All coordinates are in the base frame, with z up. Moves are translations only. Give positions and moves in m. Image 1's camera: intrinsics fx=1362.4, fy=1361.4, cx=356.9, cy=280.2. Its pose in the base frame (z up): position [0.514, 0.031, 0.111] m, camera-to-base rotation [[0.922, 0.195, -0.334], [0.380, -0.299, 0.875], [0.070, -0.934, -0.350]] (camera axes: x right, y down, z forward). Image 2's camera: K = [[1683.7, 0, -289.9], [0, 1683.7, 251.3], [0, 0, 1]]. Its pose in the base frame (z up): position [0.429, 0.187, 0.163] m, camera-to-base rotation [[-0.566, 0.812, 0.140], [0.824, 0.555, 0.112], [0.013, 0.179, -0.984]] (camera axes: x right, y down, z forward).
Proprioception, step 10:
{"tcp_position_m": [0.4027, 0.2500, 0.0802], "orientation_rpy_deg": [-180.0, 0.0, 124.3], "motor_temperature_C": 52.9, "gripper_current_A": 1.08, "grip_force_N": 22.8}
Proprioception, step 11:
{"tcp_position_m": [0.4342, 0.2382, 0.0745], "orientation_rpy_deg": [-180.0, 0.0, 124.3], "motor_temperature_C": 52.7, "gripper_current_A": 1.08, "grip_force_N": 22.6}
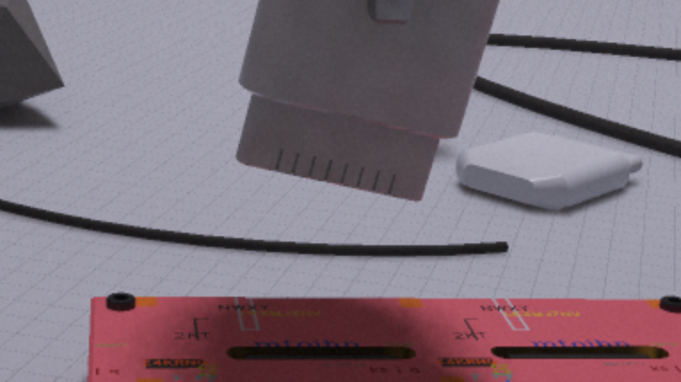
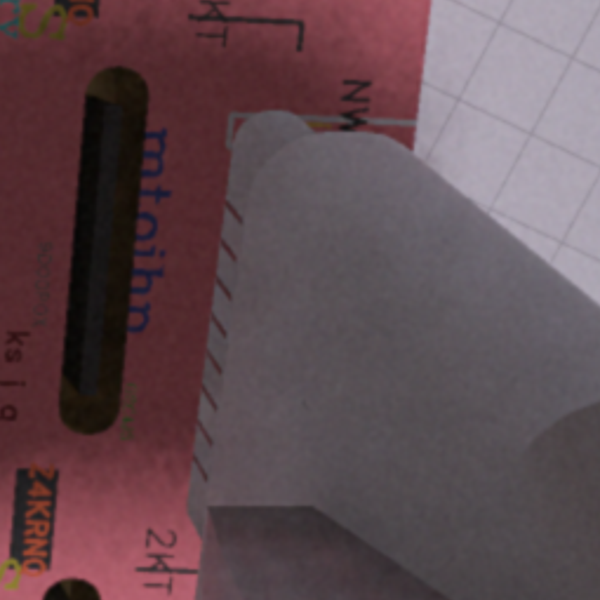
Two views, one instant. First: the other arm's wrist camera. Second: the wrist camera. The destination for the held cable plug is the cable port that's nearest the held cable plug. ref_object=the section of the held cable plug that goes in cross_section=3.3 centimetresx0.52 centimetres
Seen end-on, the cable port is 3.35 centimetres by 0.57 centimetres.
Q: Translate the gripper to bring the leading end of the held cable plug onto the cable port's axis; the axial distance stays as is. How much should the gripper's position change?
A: [0.0016, -0.0021, 0.0000]
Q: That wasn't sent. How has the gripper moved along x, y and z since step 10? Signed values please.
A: [0.0315, -0.0118, -0.0057]
